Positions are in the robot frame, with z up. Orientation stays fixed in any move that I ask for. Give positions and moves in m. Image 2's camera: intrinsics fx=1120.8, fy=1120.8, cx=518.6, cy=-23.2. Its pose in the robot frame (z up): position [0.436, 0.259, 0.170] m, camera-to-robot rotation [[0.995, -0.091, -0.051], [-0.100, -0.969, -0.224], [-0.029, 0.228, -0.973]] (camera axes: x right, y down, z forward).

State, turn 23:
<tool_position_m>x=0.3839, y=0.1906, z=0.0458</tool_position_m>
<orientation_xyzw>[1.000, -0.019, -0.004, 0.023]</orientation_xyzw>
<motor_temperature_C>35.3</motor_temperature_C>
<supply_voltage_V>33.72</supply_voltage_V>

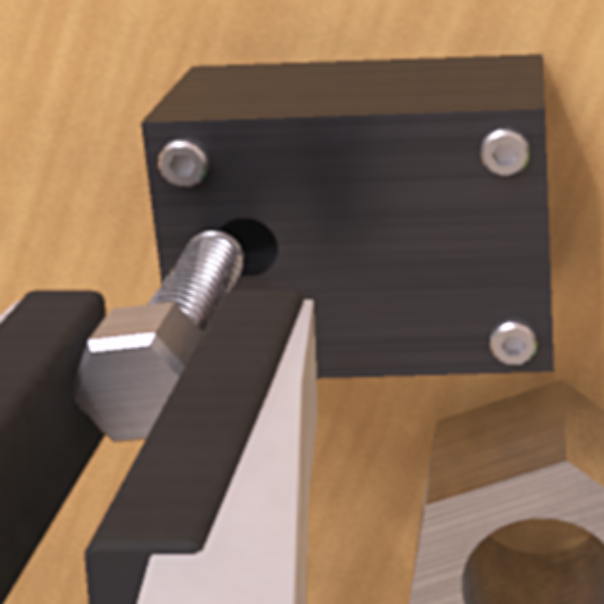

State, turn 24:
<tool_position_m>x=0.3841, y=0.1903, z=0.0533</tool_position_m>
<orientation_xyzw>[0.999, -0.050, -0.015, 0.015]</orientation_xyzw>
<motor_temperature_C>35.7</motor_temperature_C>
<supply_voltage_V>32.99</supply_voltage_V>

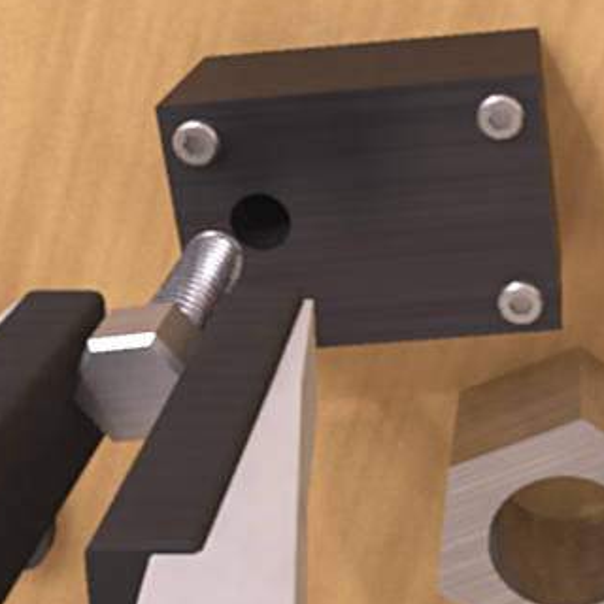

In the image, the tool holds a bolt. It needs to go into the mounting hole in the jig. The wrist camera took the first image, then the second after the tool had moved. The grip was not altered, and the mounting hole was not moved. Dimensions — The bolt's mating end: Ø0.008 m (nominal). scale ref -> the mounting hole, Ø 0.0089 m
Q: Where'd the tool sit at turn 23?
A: x=0.3839, y=0.1906, z=0.0458

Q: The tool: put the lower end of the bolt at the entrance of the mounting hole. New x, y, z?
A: x=0.3873, y=0.1899, z=0.0425

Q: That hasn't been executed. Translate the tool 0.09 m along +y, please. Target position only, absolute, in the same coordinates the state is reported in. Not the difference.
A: x=0.3841, y=0.2803, z=0.0533

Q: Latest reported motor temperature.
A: 35.7 C
